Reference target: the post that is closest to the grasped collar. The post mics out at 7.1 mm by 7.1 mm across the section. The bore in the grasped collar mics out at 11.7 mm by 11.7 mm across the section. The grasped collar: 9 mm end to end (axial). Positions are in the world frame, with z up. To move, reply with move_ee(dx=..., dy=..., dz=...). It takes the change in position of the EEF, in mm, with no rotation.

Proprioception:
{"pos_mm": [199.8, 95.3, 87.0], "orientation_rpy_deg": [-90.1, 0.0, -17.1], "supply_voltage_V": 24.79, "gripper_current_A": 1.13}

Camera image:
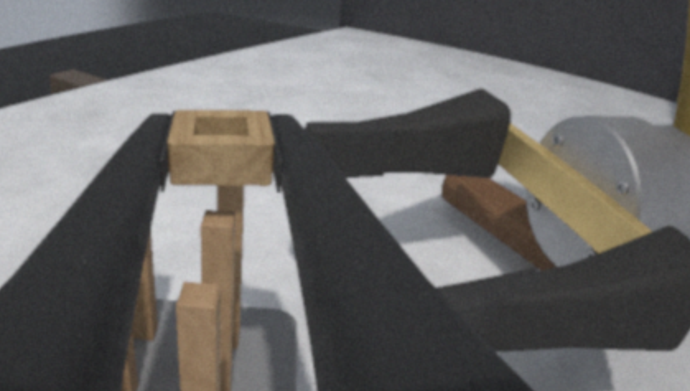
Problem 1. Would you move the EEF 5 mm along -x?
move_ee(dx=-5.0, dy=0.0, dz=0.0)
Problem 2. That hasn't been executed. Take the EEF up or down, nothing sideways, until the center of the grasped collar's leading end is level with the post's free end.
move_ee(dx=0.0, dy=0.0, dz=-10.4)
